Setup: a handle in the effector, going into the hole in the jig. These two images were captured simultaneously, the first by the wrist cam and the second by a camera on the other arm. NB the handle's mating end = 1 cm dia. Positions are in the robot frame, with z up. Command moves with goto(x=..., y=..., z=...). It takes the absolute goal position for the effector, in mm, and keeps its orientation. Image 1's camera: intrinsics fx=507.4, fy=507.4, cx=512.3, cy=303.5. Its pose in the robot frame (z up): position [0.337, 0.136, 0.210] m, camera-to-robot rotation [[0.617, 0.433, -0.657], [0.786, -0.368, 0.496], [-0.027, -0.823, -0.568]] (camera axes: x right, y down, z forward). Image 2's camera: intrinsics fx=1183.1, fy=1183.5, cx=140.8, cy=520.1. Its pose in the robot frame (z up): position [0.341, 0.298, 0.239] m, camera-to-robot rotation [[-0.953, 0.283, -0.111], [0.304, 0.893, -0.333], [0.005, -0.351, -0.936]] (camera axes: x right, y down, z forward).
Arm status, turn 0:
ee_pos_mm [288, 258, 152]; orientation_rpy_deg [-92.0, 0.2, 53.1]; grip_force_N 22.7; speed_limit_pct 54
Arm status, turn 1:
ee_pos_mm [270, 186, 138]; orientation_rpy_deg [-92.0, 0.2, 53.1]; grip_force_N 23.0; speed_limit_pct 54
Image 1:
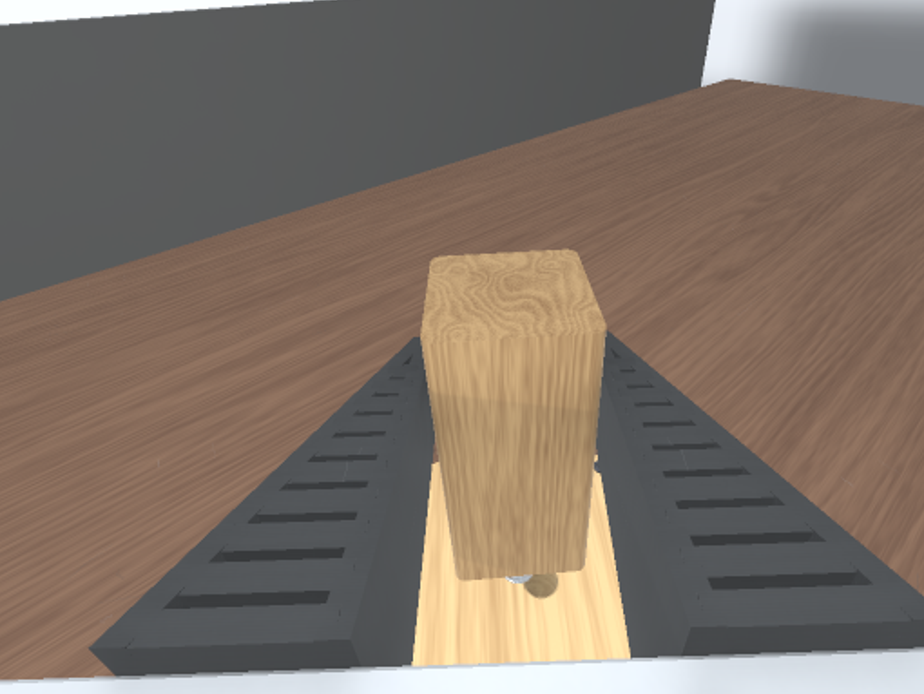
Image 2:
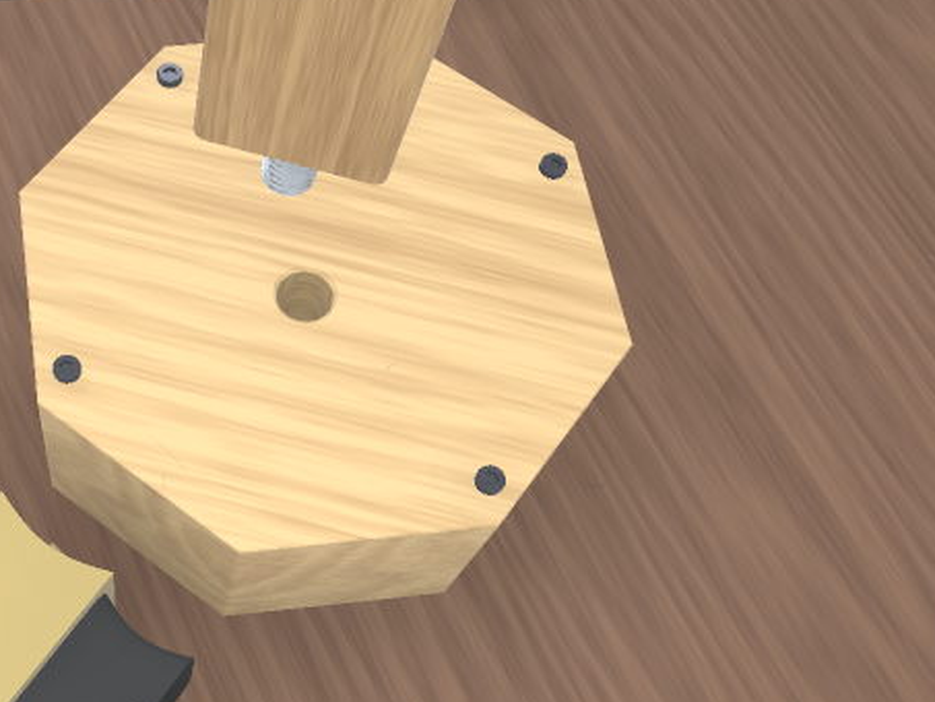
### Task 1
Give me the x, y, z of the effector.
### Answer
[270, 186, 138]

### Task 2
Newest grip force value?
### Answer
23.0 N

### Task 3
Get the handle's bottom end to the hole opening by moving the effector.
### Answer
goto(x=267, y=197, z=114)

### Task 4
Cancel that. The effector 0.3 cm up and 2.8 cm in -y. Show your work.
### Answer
Now at [270, 186, 138]
Move by [0, -28, 3]
x: 270 + 0 = 270
y: 186 - 28 = 158
z: 138 + 3 = 141
Answer: goto(x=270, y=158, z=141)
